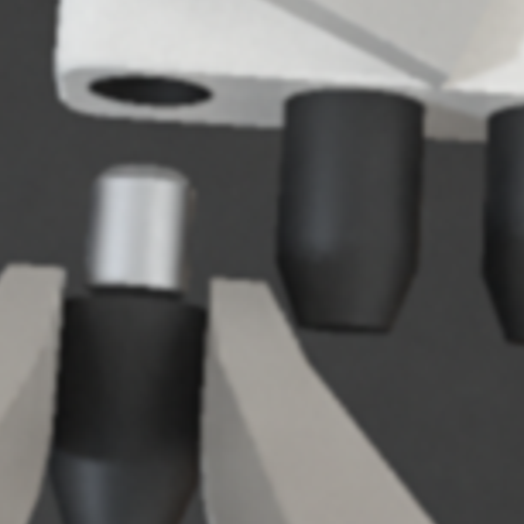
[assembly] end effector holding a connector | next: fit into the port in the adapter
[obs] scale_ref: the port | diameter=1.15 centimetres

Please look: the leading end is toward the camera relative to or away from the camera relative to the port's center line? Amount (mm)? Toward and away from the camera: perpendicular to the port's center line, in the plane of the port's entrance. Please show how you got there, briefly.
Leading end at (144, 172), port at (150, 91)
Gap along the axis ≈ 10.2 mm
Pushed straight in, it lands at (150, 77)
Its miss has a component of 13.5 px toward the camera
Scale that way ≈ 2.36 px/mm
Offset = 13.5 / 2.36 = 5.7 mm
So: Toward, 5.7 mm
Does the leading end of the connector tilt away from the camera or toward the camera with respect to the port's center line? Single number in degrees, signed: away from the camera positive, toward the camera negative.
0
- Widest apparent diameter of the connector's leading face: 71 px
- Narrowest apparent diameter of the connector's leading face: 14 px
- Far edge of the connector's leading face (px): (143, 179)
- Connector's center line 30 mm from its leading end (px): (124, 463)
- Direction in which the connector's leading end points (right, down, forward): [0.07, -0.98, 0.17]
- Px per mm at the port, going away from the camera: 2.3
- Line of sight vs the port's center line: 76 degrees
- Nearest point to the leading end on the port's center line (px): (143, 183)
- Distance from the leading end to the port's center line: 5.7 mm
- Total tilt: 0 degrees
